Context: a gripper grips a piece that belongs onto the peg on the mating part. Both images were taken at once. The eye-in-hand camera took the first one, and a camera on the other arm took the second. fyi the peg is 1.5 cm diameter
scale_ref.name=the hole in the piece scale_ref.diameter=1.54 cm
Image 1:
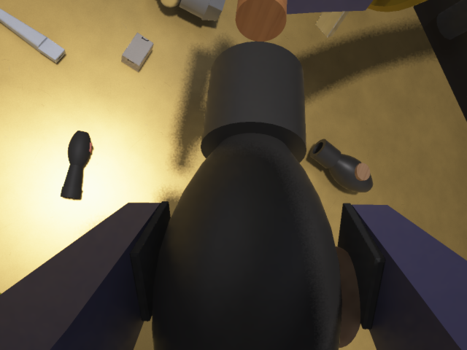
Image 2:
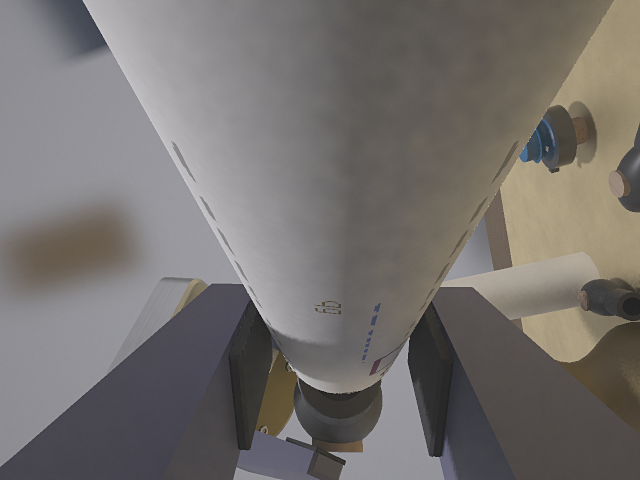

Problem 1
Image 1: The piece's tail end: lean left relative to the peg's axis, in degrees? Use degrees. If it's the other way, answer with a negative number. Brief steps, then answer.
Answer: Leading end at (256, 78)
50 mm back along its center line: (246, 276)
If it were straight, that would be at (239, 275)
The difference has a component of 7.1 px right
At about 5.17 px/mm, that's 7.1 / 5.17 = 1.4 mm
Its tail end leans asin(1.4 / 50) = 2° that way, so its leading end points left
Answer: -2

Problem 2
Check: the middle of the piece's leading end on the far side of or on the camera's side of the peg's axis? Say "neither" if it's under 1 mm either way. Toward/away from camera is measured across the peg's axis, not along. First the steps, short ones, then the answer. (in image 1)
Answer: Leading end at (256, 78), peg at (260, 20)
Gap along the axis ≈ 22.3 mm
Pushed straight on, it lands at (261, 20)
Its miss has a component of 0.0 px away from the camera
Scale that way ≈ 3.01 px/mm
Offset = 0.0 / 3.01 = 0.0 mm
Answer: neither
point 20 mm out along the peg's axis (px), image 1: (256, 71)
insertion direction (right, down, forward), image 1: [0.10, -0.90, 0.43]
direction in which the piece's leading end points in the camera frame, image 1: [0.07, -0.90, 0.43]
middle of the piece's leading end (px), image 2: (339, 372)
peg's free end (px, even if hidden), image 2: (339, 356)
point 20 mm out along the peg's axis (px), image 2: (339, 370)
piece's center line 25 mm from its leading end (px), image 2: (338, 387)
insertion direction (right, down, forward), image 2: [-0.04, -0.45, -0.89]
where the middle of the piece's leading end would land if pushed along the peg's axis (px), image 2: (339, 356)
